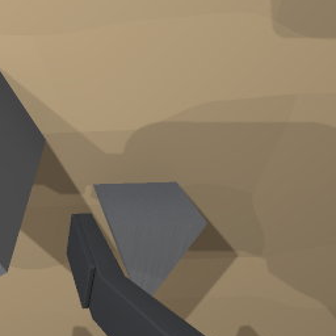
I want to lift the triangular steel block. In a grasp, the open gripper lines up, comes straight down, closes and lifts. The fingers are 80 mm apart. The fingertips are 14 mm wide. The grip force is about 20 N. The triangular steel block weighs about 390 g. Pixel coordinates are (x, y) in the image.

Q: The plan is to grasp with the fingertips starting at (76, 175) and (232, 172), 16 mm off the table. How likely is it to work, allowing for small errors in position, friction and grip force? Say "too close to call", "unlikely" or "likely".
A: unlikely
